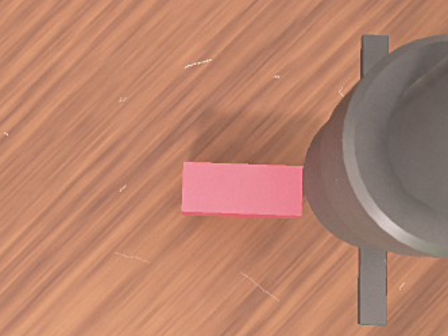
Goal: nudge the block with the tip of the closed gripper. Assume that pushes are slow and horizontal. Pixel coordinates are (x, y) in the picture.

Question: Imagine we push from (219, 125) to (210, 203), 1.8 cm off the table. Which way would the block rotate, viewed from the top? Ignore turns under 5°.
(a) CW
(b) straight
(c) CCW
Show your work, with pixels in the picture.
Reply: In the picture, it goes mostly down.
The center of mass is at (240, 191).
The push's line passes left of the center of mass.
Pushing down, left of the center of mass, turns it counterclockwise.
Answer: c
